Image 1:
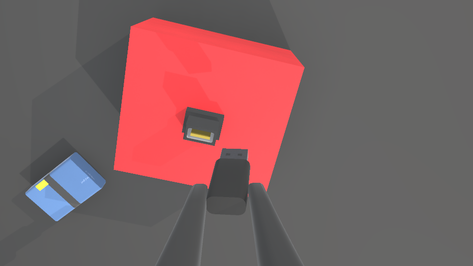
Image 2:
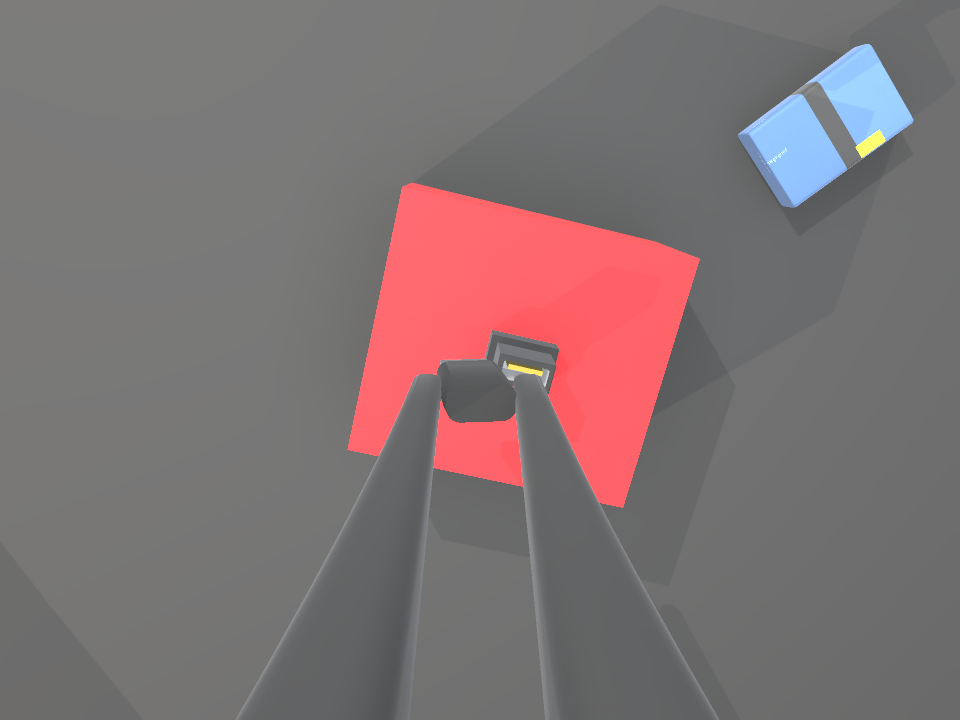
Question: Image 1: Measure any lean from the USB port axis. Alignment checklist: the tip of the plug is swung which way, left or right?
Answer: right
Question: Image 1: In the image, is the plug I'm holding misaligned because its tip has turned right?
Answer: Yes
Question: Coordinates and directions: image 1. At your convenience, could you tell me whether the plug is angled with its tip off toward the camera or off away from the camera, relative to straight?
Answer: Toward
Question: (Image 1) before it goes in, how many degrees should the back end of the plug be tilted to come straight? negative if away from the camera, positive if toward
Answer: +4.6°
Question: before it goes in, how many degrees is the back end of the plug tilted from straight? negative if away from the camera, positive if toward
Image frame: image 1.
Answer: -4.6°
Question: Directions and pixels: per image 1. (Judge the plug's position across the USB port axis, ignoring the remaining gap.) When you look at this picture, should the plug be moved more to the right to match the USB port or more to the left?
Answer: left
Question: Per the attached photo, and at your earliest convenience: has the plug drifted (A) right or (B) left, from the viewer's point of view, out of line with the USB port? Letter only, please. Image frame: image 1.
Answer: A
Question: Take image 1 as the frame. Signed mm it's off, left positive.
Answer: -17.2 mm
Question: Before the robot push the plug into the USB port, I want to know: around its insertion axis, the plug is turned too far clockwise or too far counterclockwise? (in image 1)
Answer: Too far counterclockwise
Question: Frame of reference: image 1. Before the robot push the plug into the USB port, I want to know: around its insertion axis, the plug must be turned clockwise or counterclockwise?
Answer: Clockwise
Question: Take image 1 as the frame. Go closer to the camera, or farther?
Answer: Closer.
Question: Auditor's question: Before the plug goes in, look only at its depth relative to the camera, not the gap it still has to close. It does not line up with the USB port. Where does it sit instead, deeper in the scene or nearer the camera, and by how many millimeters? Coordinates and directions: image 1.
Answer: Deeper in the scene, 2.3 mm
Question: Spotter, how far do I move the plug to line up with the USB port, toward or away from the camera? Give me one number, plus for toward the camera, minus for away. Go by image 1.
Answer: +2.3 mm
